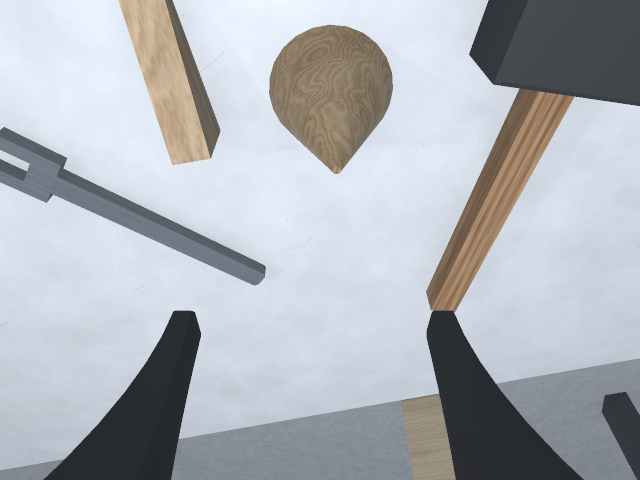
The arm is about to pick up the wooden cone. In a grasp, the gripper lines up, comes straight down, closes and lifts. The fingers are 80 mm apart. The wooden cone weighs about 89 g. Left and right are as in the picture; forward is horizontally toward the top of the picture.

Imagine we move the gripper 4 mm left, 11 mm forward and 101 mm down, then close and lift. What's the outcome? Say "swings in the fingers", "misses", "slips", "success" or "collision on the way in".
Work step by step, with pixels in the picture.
Open fingertips: [226, 147] and [384, 147]
Their height above the table: 67 mm
Way in: clear.
The fingers overlap it by 24 mm from their tips.
Width at the pads: 23 mm
Once gripped, the pads press on it about 20° from head-on.
Weight: about 89 g
Center of mass: [332, 108], 1 mm horizontally from the middle of where it's gripped
The pads can hold that.
Answer: success

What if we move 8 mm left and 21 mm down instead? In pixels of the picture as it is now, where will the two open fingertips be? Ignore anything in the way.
[186, 278] and [396, 278]

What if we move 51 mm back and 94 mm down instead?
[246, 247] and [382, 247]

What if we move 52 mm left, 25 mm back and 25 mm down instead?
[97, 312] and [285, 312]

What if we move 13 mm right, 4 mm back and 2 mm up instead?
[236, 333] and [464, 333]
